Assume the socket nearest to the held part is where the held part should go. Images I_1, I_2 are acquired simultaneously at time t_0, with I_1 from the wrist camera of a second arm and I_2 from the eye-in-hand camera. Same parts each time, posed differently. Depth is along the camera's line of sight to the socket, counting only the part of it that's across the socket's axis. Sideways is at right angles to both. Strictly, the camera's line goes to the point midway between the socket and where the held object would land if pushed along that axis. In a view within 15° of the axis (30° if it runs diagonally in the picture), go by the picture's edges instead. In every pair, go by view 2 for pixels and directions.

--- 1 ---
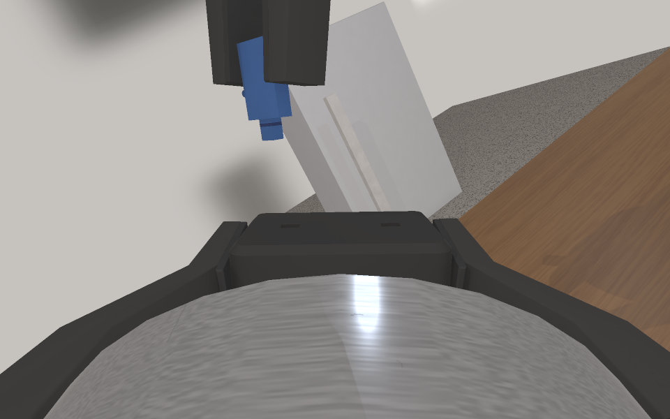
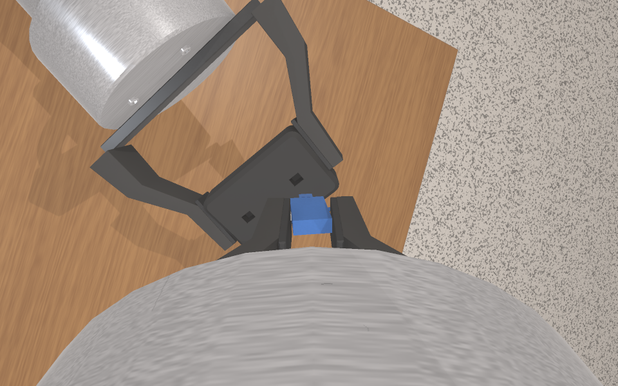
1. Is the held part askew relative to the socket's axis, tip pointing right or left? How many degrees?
4° left
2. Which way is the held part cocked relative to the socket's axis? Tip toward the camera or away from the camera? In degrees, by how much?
3° away
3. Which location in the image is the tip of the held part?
(305, 198)

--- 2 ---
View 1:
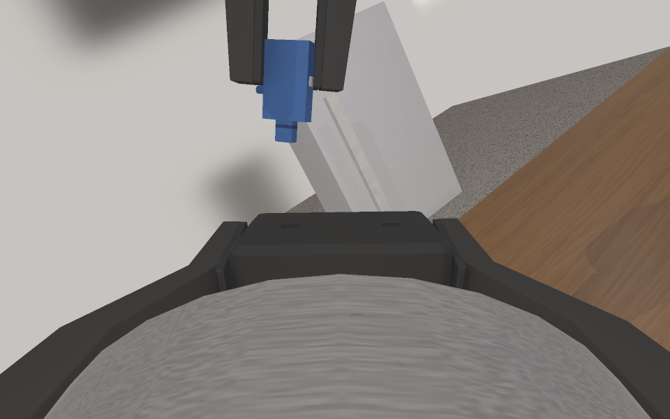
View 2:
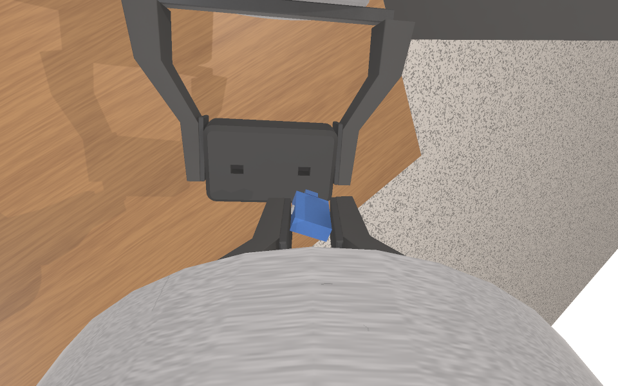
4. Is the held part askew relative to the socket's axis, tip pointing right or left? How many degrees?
5° right
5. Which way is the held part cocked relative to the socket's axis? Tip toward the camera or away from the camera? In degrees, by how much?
2° away
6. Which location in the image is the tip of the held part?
(310, 195)

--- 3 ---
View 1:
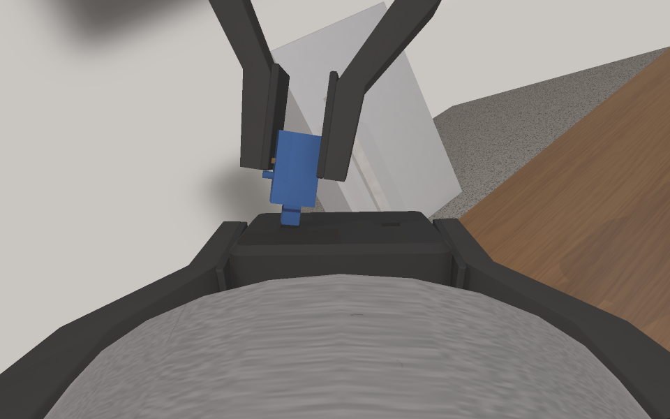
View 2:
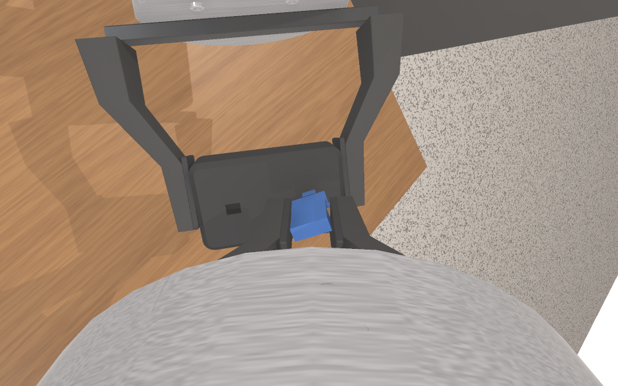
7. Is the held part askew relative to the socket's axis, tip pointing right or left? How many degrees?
10° right
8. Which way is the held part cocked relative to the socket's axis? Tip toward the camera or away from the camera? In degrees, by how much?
2° toward
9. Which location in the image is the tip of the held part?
(310, 195)
